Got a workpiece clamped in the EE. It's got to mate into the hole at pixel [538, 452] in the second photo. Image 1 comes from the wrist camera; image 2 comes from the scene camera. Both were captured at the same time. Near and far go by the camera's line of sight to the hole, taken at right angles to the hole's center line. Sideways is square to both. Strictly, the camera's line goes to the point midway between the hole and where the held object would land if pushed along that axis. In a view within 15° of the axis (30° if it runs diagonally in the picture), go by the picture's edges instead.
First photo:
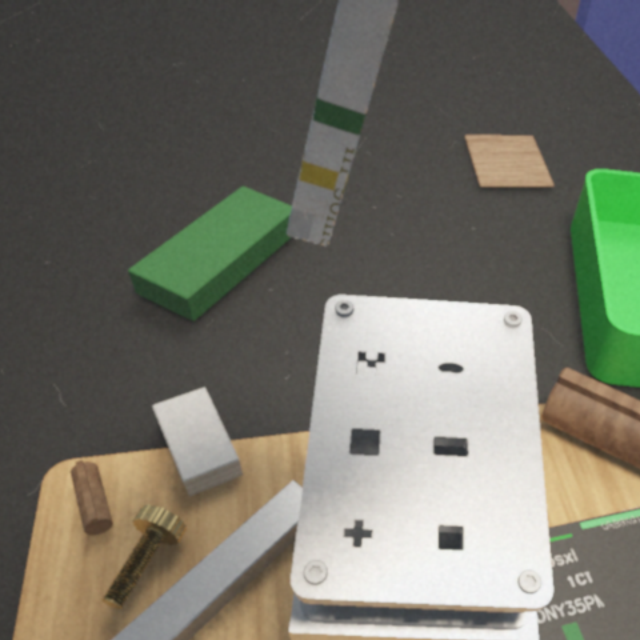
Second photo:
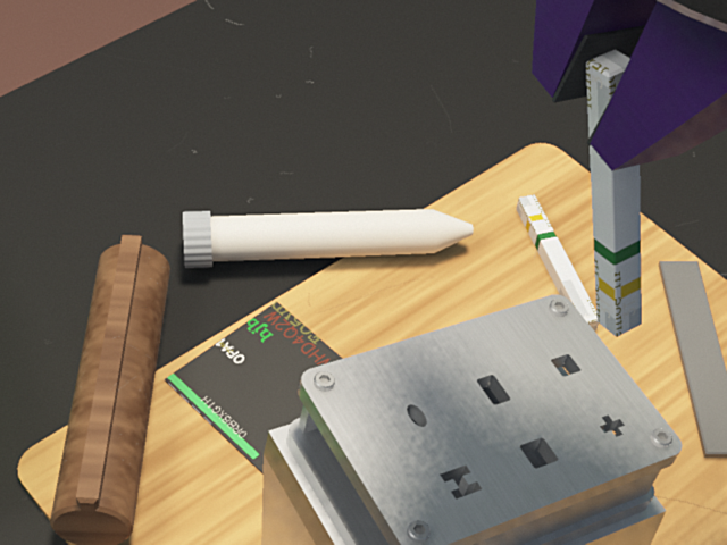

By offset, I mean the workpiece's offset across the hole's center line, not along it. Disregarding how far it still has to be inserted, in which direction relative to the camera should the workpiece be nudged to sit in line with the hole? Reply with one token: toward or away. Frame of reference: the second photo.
away

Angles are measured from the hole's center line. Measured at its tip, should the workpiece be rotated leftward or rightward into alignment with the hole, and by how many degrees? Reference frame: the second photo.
Leftward, 20°

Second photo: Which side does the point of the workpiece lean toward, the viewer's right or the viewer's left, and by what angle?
The viewer's right, 20°

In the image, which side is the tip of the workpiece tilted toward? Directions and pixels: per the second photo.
Right
